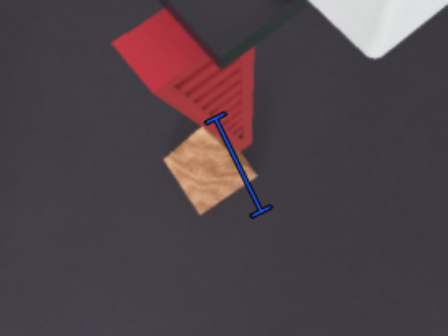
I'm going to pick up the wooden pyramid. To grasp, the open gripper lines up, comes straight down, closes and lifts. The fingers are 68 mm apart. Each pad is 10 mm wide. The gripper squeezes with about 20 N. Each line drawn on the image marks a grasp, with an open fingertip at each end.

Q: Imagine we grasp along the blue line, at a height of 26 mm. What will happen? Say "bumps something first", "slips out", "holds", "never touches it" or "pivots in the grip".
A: holds
